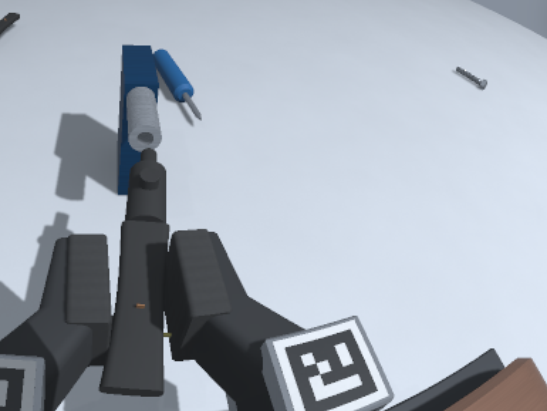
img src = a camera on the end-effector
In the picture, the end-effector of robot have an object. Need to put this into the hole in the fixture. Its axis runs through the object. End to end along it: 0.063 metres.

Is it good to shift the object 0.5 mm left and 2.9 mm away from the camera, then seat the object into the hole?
Not yet. Tilt the object's back end 5.6° right, pivoting on its tip. Then make that move, and guide it straight in.

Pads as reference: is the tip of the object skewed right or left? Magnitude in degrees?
Right, 8.8°
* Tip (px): (148, 153)
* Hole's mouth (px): (145, 138)
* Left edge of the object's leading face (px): (140, 154)
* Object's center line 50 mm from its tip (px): (137, 329)
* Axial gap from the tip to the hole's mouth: 10.7 mm
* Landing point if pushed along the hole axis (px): (146, 130)
